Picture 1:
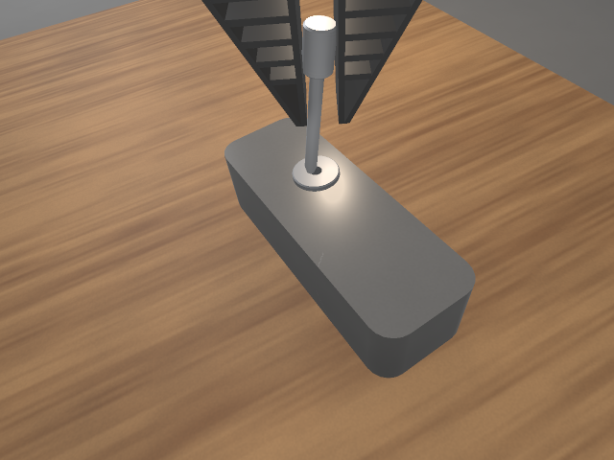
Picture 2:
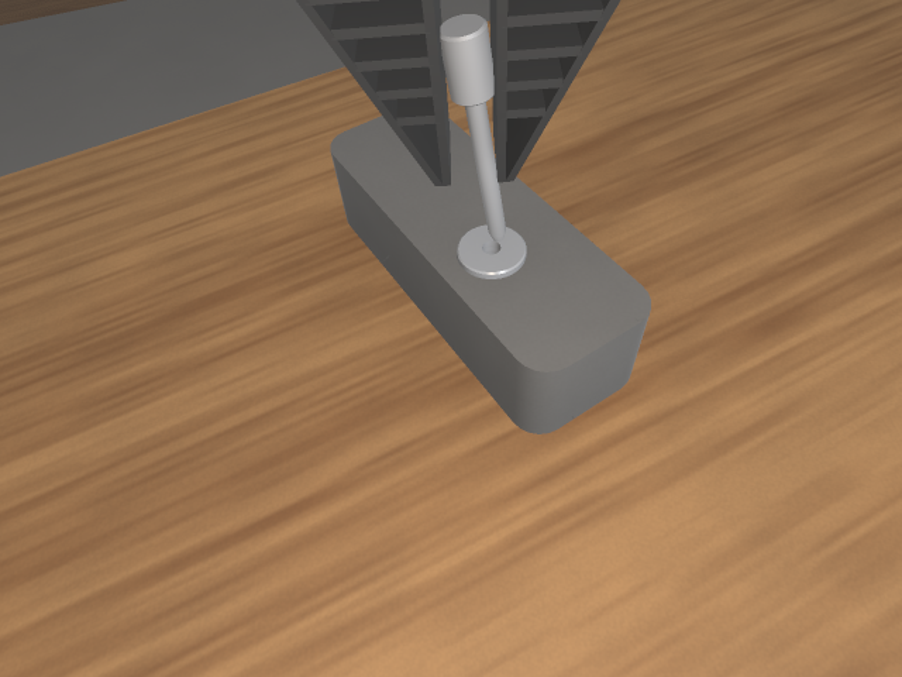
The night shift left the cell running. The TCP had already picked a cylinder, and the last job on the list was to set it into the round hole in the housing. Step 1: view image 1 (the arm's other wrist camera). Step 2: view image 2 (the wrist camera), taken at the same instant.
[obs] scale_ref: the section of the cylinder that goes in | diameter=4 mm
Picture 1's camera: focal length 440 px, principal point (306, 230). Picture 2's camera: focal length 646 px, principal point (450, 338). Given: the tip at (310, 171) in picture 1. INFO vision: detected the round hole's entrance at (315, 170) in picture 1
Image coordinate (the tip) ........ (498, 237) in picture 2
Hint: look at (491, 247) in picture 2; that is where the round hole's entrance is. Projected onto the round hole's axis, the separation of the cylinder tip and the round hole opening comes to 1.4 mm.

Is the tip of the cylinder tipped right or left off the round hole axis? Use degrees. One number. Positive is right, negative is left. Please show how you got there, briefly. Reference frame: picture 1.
Tip at (310, 171)
30 mm back along its center line: (315, 91)
If it were straight, that would be at (301, 91)
The difference has a component of 14.2 px right
At about 3.61 px/mm, that's 14.2 / 3.61 = 3.9 mm
Its top leans asin(3.9 / 30) = 7° that way, so its tip points left
So: -7

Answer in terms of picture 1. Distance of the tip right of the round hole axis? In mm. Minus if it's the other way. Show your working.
Tip at (310, 171), round hole at (315, 170)
Gap along the axis ≈ 1.4 mm
Pushed straight in, it lands at (310, 174)
Its miss has a component of 5.3 px left
Scale that way ≈ 3.0 px/mm
Offset = 5.3 / 3.0 = 1.8 mm
So: -1.8

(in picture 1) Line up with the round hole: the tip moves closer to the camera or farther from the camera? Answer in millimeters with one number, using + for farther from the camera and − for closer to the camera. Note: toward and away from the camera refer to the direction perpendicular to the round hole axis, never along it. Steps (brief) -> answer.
Picture 1: tip at (310, 171), round hole at (315, 170)
Picture 2: tip at (498, 237), round hole at (491, 247)
Let g be the gap along the axis, d the offset away from picture 1's camera, and s the offset to the right in picture 1
s ≈ -1.8 mm
In picture 1 it looks 0.0 mm out along the axis: 0.74 g + 0.67 d + 0.01 s = 0.0
In picture 2 it looks 2.2 mm out along the axis: 0.7 g - 0.71 d - 0.07 s = 2.2
Solving: g = 1.4 mm, d = -1.5 mm
So: 1.5

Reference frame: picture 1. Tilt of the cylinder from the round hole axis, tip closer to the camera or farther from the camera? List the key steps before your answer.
Tip at (310, 171)
30 mm back along its center line: (315, 91)
If it were straight, that would be at (301, 91)
The difference has a component of 1.6 px closer to the camera
At about 2.03 px/mm, that's 1.6 / 2.03 = 0.8 mm
Its top leans asin(0.8 / 30) = 2° that way, so its tip points farther from the camera
So: Farther
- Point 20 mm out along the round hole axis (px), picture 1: (310, 121)
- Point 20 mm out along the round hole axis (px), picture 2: (491, 177)
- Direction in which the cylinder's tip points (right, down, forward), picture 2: [0.18, 0.60, 0.78]
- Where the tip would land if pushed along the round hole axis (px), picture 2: (498, 242)

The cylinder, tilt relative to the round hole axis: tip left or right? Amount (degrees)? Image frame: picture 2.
Right, 8°

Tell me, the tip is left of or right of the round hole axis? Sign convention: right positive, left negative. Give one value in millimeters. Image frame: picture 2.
1.6
